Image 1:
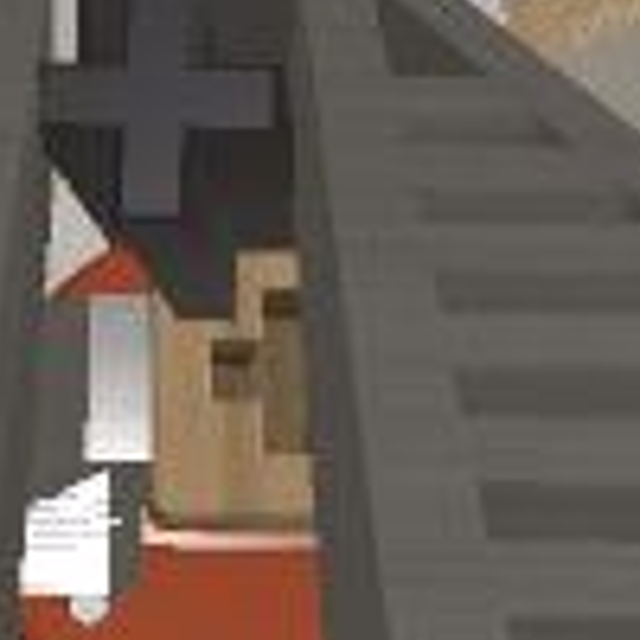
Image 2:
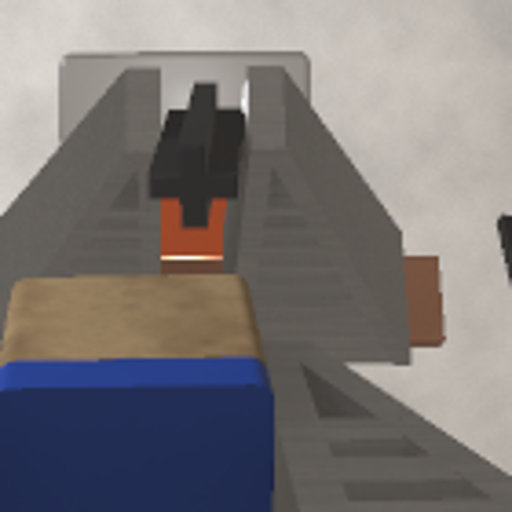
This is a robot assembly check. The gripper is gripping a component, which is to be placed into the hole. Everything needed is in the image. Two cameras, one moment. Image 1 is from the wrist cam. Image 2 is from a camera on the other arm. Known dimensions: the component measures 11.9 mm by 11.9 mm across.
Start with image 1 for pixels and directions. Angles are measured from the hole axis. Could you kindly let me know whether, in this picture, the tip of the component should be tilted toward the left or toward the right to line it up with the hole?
The tip should be tilted toward the left.

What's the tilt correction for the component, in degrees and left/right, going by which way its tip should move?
6° left

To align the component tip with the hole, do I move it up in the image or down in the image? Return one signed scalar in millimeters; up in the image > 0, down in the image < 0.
-2

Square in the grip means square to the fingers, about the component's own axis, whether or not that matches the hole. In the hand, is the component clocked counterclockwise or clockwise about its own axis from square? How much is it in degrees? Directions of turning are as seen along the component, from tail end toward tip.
clockwise, 2°
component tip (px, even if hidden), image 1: (210, 222)
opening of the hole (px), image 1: (291, 369)
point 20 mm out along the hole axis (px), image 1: (309, 336)
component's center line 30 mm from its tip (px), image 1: (166, 123)
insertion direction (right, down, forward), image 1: [-0.01, 0.36, 0.93]
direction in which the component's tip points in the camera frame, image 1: [0.10, 0.35, 0.93]
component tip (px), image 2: (192, 187)
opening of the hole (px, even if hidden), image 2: (131, 381)
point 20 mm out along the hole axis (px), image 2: (130, 302)
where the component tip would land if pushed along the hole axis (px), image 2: (219, 361)
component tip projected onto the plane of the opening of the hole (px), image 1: (185, 341)
